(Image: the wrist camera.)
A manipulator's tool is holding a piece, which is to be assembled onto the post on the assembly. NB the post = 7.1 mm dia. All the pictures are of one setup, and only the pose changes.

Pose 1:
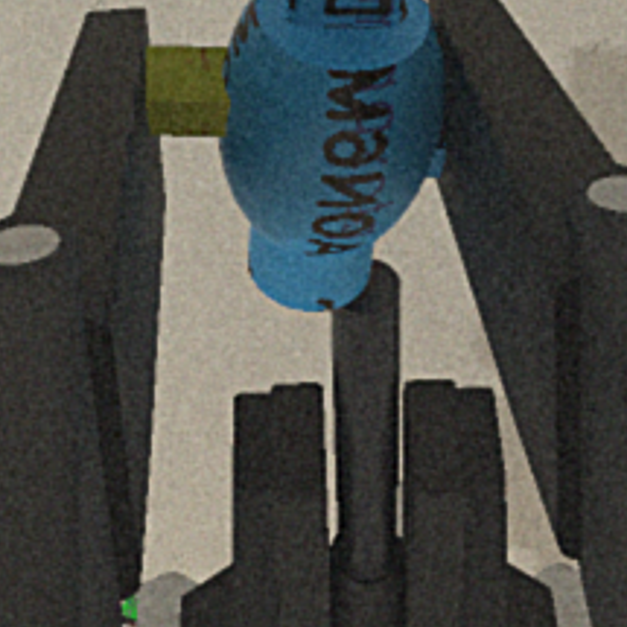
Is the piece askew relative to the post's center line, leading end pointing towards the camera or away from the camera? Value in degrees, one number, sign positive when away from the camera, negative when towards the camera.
2
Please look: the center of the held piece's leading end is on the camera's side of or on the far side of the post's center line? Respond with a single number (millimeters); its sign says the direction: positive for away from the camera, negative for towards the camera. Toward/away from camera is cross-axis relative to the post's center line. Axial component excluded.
0.6
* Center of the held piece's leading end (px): [308, 263]
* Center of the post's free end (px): [365, 285]
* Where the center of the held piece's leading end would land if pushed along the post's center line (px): [309, 281]

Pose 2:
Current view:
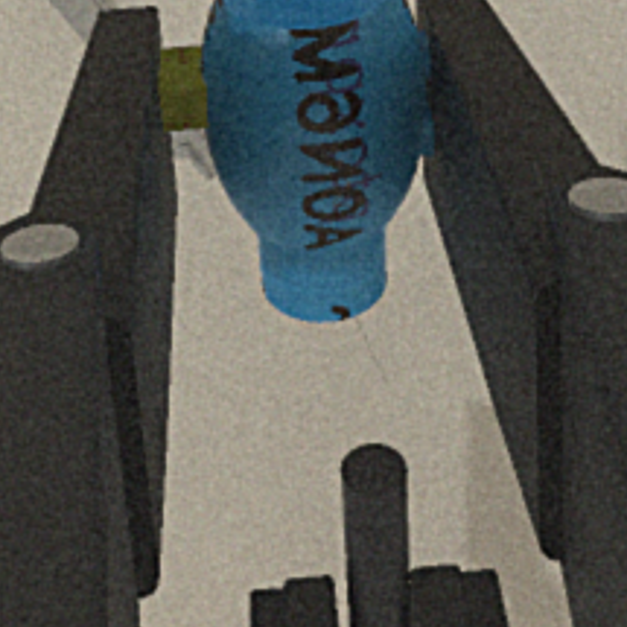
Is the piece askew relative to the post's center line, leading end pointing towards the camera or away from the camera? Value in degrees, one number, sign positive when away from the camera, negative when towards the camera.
0
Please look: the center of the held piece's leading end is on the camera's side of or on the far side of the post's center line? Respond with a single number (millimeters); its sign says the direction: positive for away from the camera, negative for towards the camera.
-1.2
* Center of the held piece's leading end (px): [324, 281]
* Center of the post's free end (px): [373, 469]
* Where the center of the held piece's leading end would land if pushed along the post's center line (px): [336, 479]

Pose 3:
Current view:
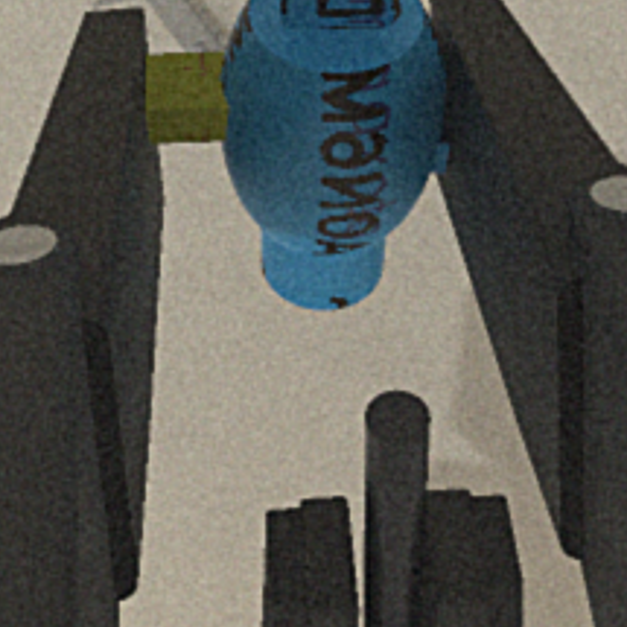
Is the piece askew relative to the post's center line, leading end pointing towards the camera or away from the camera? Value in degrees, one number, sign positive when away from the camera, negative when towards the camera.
3
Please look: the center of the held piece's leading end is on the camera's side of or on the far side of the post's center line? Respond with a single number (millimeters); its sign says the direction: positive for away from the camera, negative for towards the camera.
0.0
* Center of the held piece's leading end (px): [322, 262]
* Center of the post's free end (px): [397, 417]
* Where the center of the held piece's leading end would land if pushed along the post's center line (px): [324, 415]

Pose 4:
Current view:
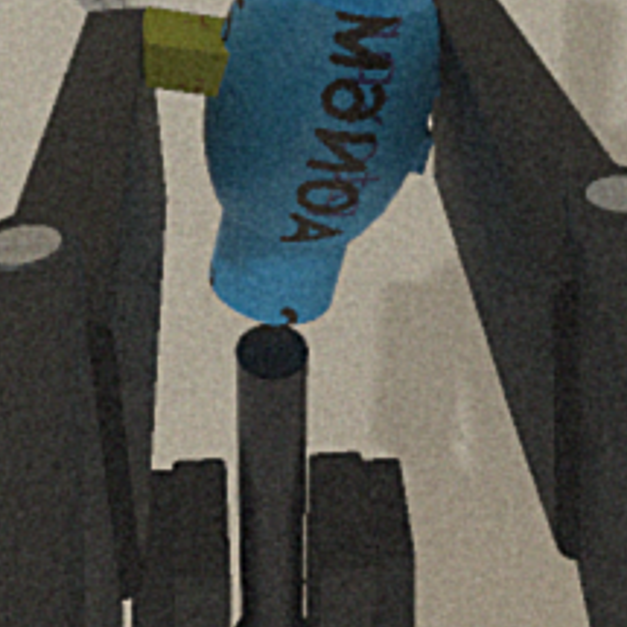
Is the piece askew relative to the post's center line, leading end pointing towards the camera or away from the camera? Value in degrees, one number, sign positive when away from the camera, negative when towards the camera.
-10
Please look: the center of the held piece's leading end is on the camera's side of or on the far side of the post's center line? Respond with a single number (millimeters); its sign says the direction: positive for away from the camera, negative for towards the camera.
1.7
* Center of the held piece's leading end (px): [270, 286]
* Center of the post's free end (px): [272, 350]
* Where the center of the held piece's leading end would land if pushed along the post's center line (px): [270, 337]

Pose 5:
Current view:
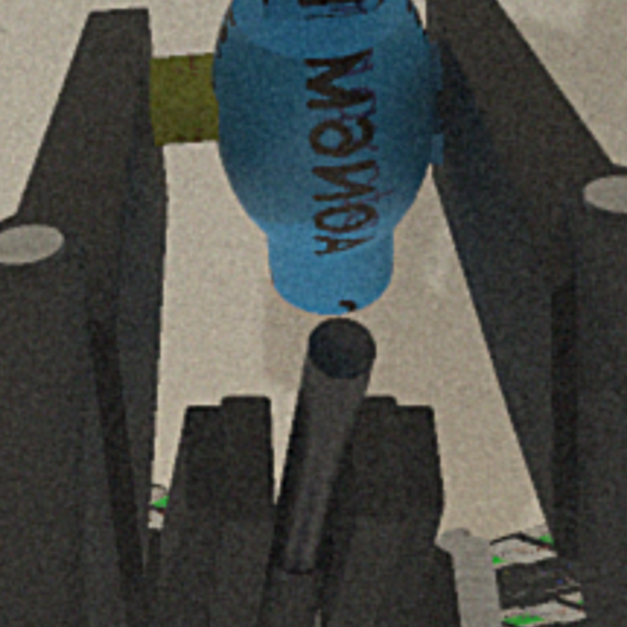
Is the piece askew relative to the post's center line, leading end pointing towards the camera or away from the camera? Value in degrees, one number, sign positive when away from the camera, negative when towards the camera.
-7
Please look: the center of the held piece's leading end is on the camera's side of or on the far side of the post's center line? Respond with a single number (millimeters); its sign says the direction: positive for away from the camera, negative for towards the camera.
1.8
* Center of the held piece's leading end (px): [331, 268]
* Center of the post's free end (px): [341, 347]
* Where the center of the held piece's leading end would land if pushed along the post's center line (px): [319, 326]

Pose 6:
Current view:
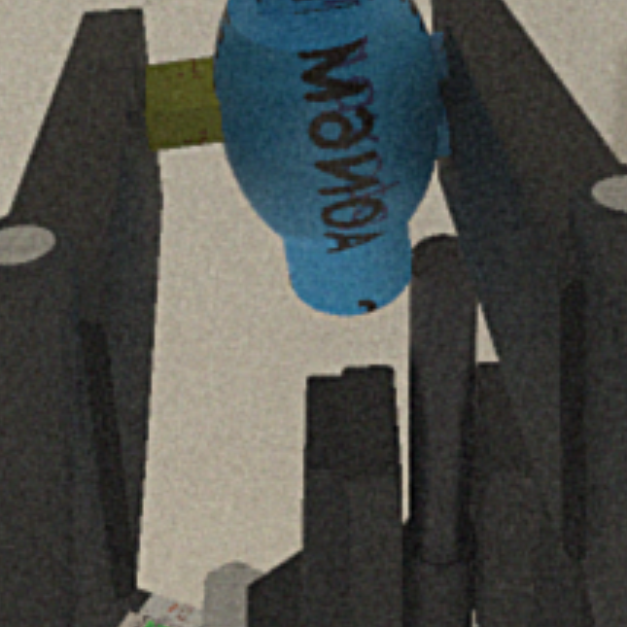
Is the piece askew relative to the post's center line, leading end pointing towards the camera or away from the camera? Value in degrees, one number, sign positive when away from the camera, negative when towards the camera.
-2
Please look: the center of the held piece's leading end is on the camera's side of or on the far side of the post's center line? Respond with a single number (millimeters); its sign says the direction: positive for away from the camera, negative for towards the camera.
-3.5
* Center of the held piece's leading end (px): [350, 270]
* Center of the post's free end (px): [444, 260]
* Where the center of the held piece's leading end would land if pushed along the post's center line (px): [351, 286]
